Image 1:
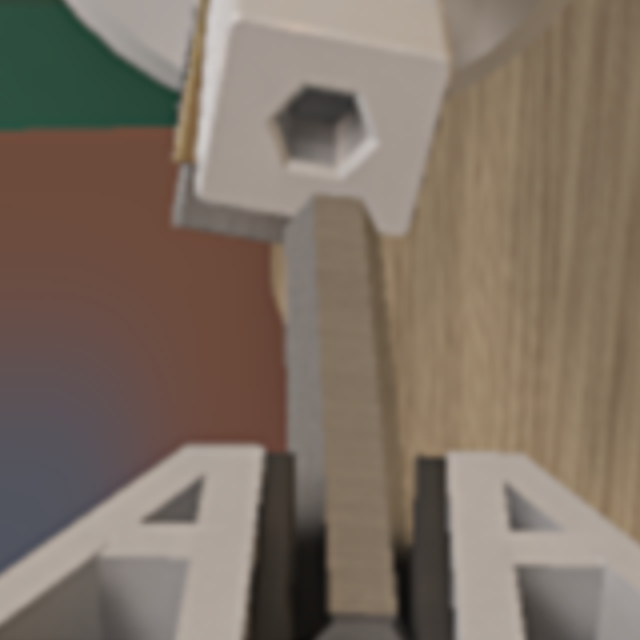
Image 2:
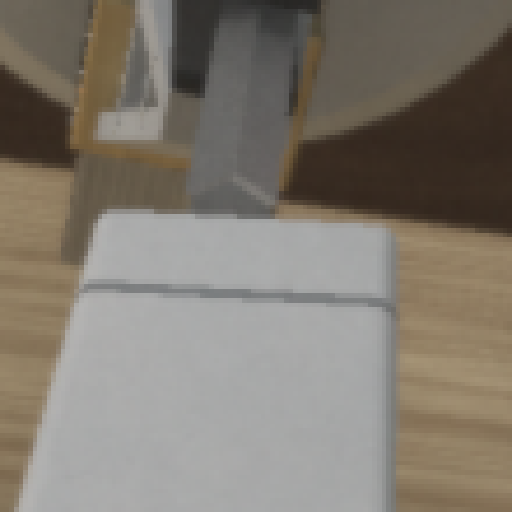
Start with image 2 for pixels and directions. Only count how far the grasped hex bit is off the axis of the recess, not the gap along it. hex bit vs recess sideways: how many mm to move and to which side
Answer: 2 mm, right
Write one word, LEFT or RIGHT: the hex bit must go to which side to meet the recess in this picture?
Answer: RIGHT
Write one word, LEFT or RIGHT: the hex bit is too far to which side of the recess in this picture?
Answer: LEFT
